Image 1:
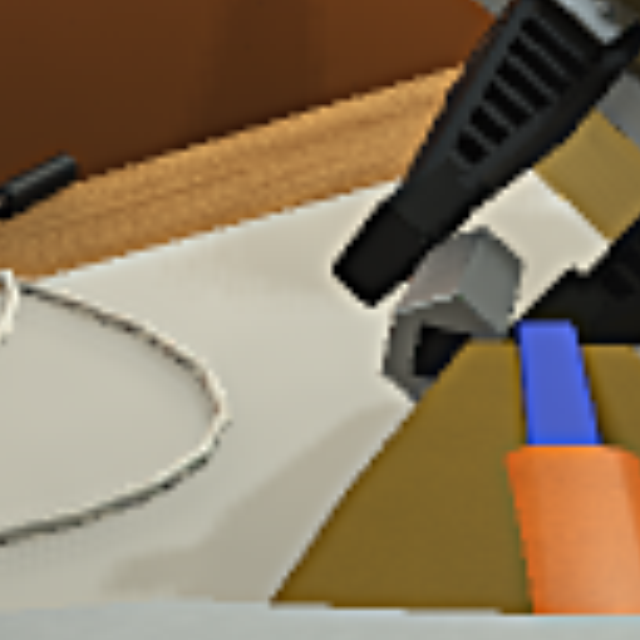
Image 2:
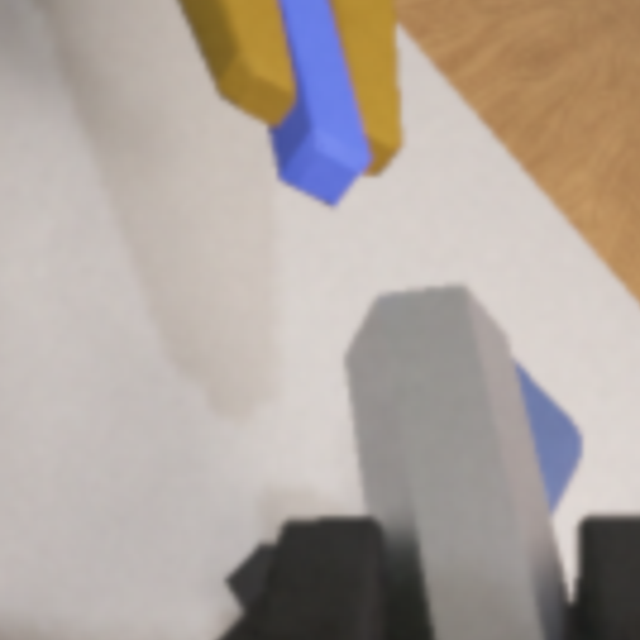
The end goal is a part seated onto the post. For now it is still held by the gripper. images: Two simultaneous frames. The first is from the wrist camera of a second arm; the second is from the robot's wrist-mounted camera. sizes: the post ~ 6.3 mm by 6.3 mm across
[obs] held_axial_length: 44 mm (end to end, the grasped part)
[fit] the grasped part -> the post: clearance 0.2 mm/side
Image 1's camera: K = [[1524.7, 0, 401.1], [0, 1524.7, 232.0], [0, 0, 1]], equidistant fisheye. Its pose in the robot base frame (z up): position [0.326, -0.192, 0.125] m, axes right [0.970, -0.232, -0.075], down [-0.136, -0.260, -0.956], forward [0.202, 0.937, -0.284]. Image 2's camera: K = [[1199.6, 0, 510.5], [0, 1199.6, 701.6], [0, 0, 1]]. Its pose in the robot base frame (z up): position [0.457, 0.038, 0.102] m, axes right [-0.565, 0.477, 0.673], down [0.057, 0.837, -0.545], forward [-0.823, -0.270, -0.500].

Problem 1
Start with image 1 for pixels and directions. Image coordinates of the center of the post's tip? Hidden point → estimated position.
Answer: (544, 348)

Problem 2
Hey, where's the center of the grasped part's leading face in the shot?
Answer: (441, 355)

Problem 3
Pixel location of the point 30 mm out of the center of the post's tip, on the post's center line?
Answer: (535, 287)

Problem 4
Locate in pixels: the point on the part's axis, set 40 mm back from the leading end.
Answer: (471, 282)

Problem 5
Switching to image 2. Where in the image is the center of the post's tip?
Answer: (326, 178)

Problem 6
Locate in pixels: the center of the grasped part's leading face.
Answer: (425, 343)

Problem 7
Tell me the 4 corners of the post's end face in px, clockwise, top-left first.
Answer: (318, 143), (366, 169), (335, 210), (287, 187)

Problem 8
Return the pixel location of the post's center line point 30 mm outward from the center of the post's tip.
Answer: (390, 433)

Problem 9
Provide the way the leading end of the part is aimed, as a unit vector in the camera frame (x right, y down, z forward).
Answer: [-0.17, -0.86, 0.49]

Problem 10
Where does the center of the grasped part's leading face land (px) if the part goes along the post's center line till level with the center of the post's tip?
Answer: (402, 260)

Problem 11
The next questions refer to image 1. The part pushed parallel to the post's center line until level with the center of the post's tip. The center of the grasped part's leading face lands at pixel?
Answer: (439, 381)

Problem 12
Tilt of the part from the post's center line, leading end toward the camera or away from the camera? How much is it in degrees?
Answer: 0°

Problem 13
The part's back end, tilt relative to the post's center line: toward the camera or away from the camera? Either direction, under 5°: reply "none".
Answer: none

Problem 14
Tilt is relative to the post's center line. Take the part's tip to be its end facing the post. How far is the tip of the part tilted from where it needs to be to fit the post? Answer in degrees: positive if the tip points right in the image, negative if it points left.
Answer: -5°

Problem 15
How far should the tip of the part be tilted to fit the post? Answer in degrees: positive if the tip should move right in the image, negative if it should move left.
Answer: +5°

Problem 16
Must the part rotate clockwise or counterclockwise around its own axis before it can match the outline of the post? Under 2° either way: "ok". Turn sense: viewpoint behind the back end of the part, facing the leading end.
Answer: clockwise

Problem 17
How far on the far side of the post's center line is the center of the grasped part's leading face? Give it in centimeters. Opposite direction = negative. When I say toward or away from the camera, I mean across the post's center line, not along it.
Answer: +0.37

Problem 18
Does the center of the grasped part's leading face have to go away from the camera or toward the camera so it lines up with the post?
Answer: toward

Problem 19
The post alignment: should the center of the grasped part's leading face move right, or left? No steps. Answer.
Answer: right

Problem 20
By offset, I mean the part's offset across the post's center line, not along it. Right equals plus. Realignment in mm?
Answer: 12.0 mm

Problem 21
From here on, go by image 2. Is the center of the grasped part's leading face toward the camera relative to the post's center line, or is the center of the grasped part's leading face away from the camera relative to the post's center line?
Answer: away

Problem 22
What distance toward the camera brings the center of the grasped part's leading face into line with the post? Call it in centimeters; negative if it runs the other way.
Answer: +1.15

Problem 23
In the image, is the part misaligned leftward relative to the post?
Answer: No

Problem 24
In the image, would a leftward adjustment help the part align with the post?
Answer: Yes
